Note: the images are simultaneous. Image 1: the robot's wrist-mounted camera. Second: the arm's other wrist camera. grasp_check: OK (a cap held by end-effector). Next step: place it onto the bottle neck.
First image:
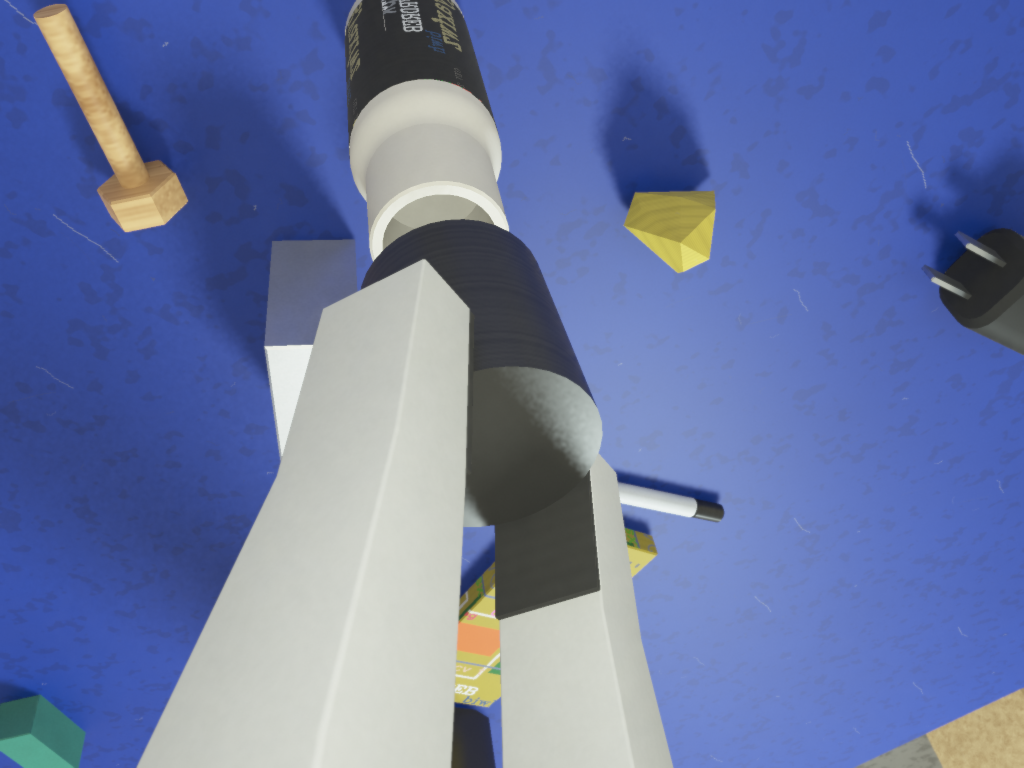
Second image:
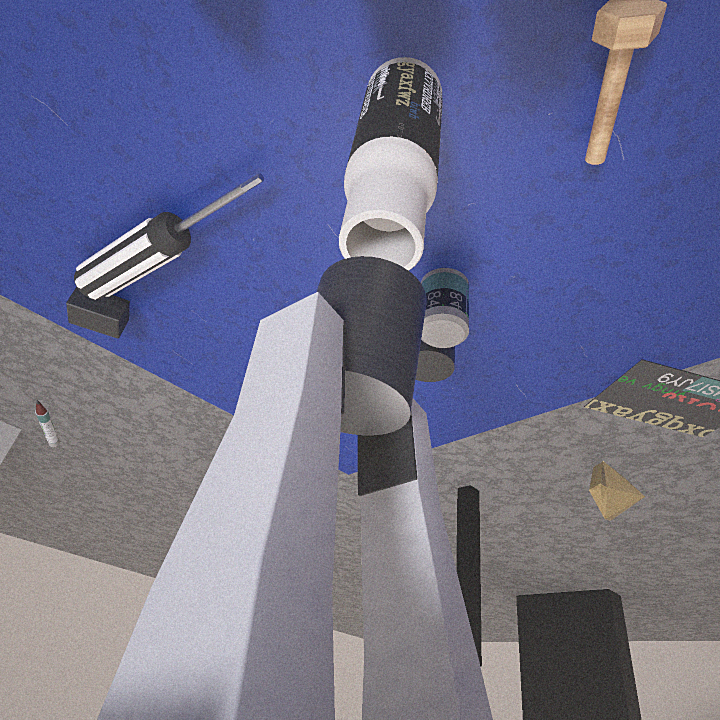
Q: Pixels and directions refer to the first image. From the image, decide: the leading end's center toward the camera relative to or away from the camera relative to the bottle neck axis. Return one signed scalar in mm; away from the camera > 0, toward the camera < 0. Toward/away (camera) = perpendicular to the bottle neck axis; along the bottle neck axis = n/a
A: -2
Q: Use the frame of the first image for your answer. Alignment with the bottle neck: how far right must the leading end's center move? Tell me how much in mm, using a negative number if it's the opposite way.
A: 0
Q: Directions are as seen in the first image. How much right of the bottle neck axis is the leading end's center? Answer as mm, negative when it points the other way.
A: 0
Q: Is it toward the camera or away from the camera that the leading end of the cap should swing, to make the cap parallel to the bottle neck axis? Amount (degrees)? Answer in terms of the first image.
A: Toward, 2°
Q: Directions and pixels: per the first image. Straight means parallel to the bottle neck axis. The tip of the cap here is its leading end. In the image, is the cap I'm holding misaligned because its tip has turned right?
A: No
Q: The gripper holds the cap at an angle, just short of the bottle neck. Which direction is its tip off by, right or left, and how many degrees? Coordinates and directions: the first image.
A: Left, 3 degrees
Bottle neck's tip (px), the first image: (440, 244)
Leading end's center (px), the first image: (452, 299)
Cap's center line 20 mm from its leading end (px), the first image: (476, 389)
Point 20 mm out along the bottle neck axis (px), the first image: (453, 324)
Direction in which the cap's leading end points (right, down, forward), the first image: [-0.20, -0.65, 0.73]
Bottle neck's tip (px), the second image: (380, 246)
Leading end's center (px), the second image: (372, 296)
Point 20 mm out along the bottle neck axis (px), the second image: (371, 301)
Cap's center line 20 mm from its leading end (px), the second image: (357, 361)
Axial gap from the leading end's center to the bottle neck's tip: 16 mm
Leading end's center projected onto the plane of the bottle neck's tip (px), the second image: (379, 251)
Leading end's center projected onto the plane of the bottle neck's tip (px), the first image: (441, 235)
